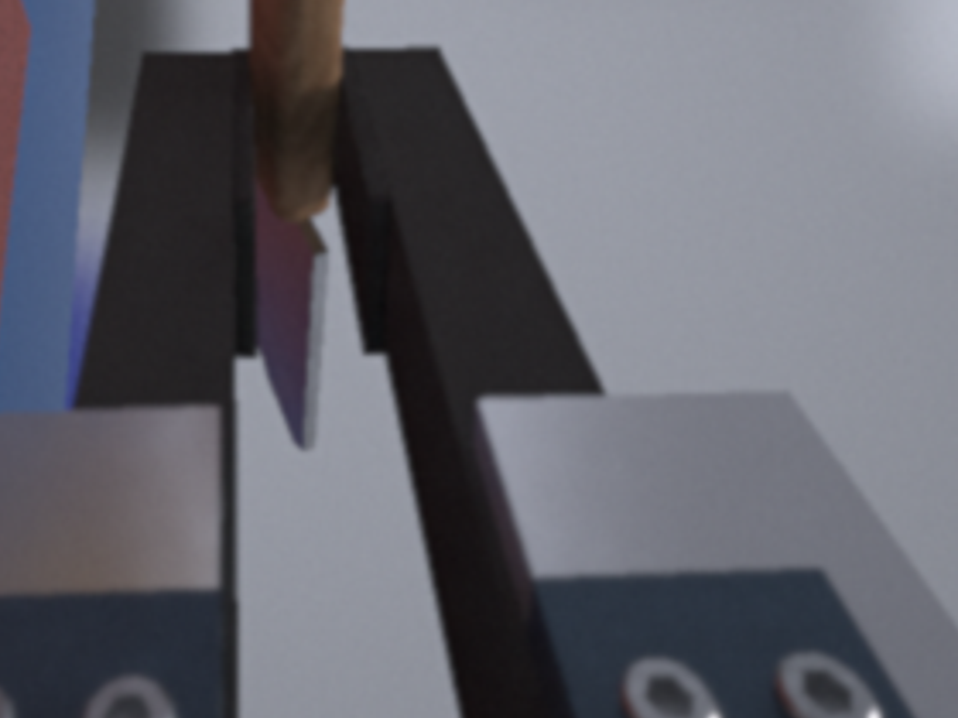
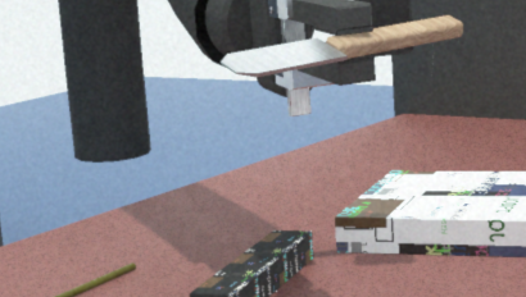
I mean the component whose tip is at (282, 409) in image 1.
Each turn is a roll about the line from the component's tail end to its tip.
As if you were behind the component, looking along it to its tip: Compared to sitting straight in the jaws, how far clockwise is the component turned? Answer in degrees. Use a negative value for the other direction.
-19

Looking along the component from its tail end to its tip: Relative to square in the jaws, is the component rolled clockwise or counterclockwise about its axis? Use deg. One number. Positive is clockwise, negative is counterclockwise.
-19
